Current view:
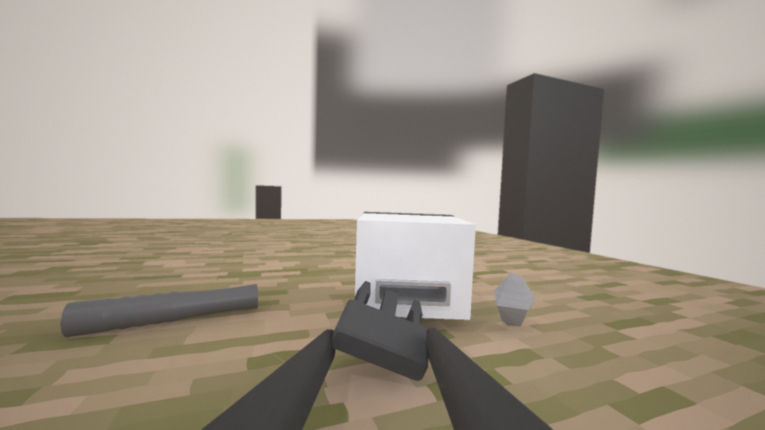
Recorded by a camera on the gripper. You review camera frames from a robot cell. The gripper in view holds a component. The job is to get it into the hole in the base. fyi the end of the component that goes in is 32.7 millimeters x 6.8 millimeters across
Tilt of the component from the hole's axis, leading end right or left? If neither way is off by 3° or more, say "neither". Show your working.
Leading end at [390, 296]
30 mm back along its center line: [382, 334]
If it were straight, that would be at [391, 322]
The difference has a component of 10.8 px left
At about 2.48 px/mm, that's 10.8 / 2.48 = 4.4 mm
Its back end leans asin(4.4 / 30) = 8° that way, so its leading end points right
So: Right
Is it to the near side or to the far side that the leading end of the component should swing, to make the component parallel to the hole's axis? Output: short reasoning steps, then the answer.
Leading end at [390, 296]
30 mm back along its center line: [382, 334]
If it were straight, that would be at [391, 322]
The difference has a component of 11.5 px to the far side
At about 2.41 px/mm, that's 11.5 / 2.41 = 4.8 mm
Its back end leans asin(4.8 / 30) = 9° that way, so its leading end points to the near side
So: Far side
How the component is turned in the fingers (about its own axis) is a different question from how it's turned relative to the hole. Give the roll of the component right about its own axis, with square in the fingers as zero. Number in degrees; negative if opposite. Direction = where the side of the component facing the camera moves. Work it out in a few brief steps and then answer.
Across its leading end, its midline runs from [362, 286] to [418, 307]
Square in the fingers, that would run from [361, 295] to [420, 298]
So it's rolled about 21° right
So: 21
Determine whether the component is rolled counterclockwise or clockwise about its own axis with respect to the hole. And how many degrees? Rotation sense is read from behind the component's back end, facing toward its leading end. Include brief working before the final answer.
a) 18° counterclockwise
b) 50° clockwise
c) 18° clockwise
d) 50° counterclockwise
Across its leading end, its midline runs from [362, 286] to [418, 307]
Matched to the hole, that would run from [361, 294] to [419, 299]
So it's rolled about 18° clockwise
So: c
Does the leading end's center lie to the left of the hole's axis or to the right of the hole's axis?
Left
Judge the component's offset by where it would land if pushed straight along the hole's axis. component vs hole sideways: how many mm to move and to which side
11.5 mm, right
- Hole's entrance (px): [412, 293]
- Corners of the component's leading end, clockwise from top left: [364, 280], [420, 301], [415, 312], [360, 291]
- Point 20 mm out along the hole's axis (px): [417, 308]
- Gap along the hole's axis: 1.6 mm
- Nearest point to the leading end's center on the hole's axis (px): [413, 294]
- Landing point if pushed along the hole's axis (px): [390, 295]
